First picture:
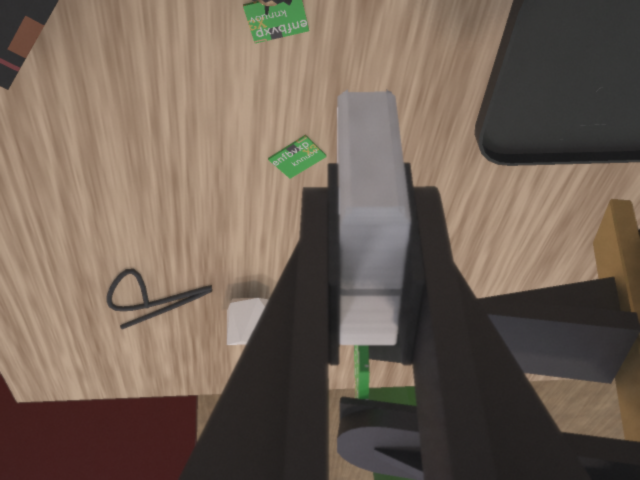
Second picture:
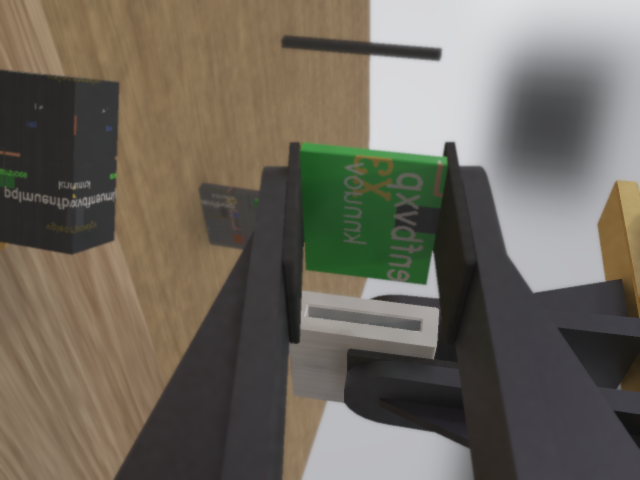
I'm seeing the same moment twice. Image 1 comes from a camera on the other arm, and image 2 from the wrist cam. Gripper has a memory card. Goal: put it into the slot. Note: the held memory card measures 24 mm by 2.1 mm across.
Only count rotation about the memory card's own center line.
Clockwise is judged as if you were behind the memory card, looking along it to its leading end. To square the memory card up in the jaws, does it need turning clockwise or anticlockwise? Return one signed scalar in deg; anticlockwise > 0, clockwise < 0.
+9
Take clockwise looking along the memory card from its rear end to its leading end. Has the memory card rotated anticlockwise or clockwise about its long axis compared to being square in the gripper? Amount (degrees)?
clockwise, 9°
